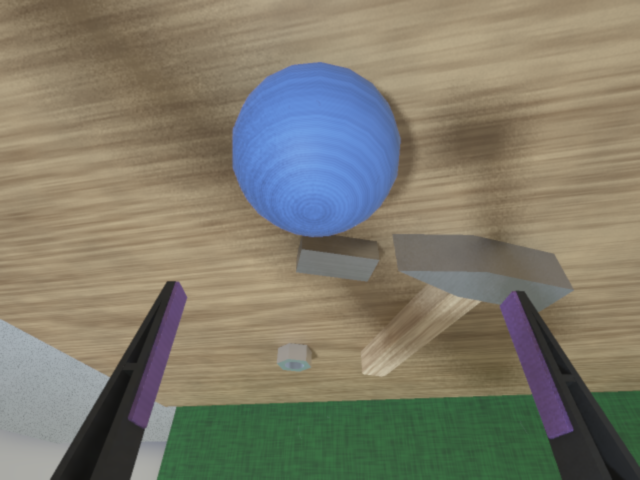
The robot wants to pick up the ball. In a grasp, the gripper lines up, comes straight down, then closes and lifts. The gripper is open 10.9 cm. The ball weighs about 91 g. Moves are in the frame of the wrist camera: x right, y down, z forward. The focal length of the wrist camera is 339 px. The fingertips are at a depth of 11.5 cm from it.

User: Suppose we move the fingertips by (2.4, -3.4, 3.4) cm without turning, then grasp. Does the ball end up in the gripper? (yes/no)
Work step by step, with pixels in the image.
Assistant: Open fingertips: (269, 199) and (517, 206)
Their height above the table: 3.9 cm
Way in: a finger hits the ball at (263, 216).
Answer: no

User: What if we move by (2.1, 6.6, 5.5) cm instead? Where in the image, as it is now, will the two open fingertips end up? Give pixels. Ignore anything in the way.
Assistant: (270, 405) and (488, 411)

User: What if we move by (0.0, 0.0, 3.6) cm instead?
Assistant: (216, 277) and (461, 284)

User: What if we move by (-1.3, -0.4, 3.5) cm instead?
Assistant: (186, 268) and (433, 275)
